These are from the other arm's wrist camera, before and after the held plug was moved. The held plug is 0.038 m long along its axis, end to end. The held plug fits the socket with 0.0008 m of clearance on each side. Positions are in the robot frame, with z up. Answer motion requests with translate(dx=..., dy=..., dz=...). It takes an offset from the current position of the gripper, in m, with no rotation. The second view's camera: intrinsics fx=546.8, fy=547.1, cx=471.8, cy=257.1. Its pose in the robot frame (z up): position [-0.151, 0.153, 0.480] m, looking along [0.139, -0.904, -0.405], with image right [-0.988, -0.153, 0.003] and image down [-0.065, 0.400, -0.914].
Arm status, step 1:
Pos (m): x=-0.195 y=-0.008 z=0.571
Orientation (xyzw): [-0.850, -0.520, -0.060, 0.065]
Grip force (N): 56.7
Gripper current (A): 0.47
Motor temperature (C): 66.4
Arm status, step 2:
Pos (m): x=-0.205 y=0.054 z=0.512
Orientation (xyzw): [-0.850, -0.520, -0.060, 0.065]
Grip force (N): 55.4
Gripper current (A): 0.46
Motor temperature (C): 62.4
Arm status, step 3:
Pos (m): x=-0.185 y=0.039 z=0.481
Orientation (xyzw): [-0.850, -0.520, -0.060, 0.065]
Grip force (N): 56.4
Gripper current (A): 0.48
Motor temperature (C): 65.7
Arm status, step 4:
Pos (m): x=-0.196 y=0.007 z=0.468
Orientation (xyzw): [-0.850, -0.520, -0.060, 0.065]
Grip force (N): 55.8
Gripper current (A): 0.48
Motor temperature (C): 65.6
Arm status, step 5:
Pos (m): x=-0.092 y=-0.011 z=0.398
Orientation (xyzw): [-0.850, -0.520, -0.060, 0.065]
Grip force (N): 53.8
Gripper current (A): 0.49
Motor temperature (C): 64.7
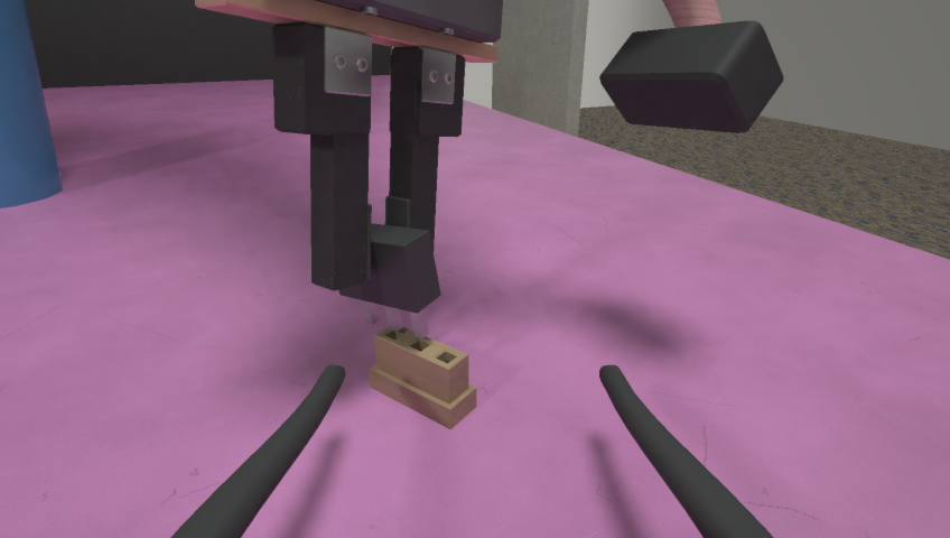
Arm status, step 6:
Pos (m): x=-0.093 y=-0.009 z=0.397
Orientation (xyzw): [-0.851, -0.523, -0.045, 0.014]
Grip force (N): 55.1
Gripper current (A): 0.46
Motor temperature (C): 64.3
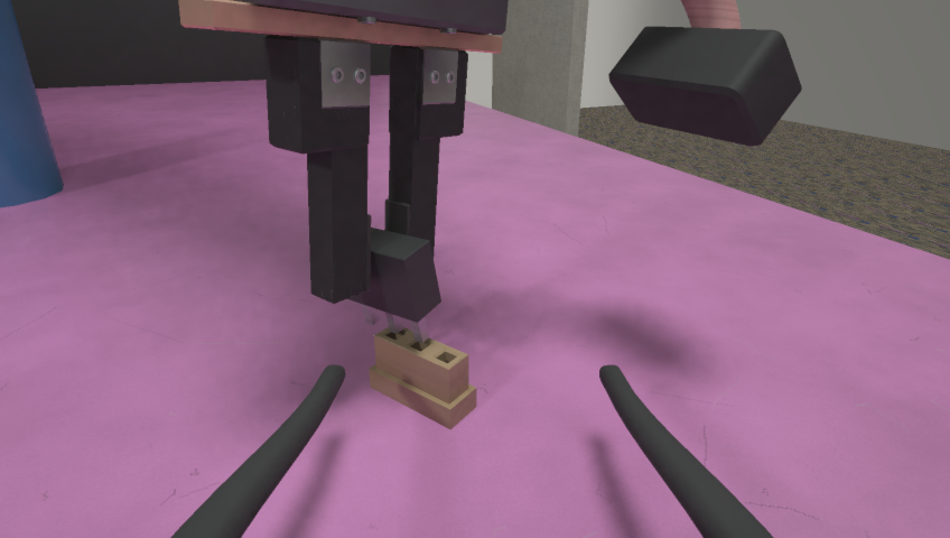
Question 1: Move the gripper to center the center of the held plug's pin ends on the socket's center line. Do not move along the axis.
translate(dx=-0.010, dy=0.006, dz=0.000)
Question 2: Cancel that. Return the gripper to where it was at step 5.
translate(dx=0.001, dy=-0.002, dz=0.001)
